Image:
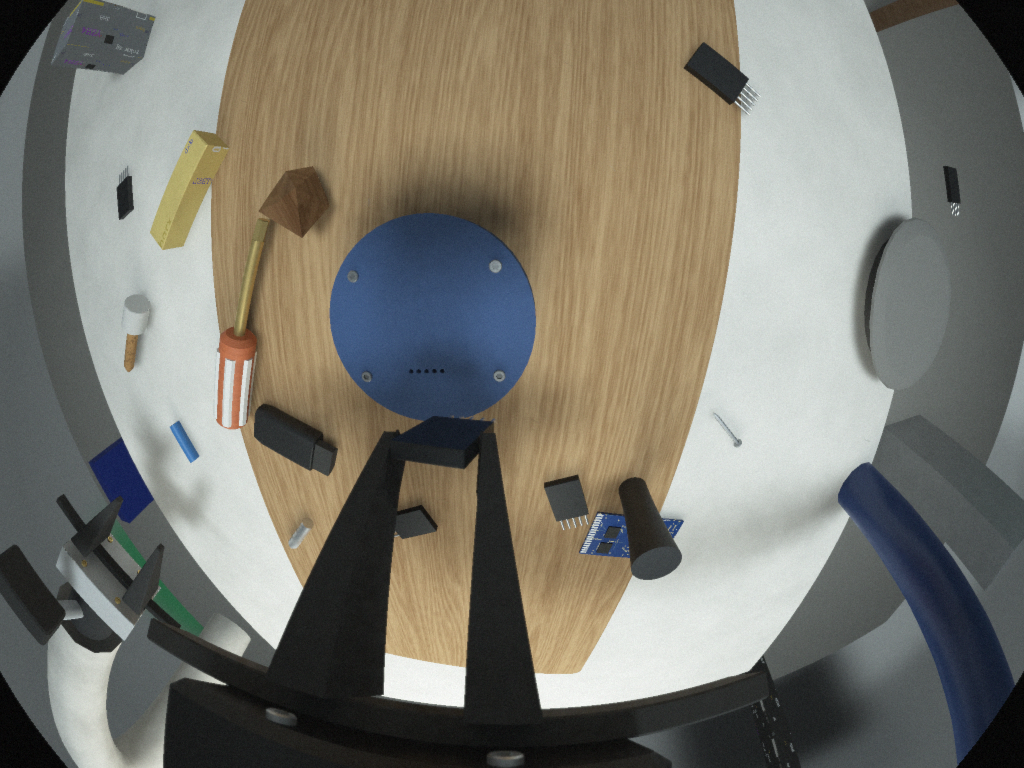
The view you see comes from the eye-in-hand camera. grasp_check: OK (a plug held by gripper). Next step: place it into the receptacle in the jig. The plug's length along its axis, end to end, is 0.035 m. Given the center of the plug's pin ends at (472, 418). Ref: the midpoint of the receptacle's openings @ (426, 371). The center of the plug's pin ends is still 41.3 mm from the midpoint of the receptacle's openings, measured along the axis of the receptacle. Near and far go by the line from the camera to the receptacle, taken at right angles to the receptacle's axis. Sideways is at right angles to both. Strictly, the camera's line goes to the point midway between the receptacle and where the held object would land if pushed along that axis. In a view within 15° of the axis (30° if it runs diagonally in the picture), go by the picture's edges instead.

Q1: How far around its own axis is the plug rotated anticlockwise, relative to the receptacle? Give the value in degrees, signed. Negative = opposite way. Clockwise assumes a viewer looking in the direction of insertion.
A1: -2
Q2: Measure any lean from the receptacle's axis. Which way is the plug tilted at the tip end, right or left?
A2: Right
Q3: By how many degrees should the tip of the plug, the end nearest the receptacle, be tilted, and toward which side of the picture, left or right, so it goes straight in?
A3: 15° to the left
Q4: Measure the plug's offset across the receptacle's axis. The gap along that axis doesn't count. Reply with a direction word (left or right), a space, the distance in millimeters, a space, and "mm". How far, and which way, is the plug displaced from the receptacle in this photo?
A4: right 22.8 mm
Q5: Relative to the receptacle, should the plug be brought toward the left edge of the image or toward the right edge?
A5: It should be brought toward the left edge.
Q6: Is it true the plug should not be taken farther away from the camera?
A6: No
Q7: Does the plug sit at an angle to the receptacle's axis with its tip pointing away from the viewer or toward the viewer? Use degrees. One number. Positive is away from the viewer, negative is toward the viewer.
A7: 8
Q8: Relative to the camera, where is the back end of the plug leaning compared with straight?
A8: Toward the camera
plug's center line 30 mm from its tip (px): (434, 447)
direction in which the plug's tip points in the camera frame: [0.20, -0.14, 0.97]
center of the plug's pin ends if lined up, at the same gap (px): (393, 416)
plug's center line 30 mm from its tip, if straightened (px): (454, 476)
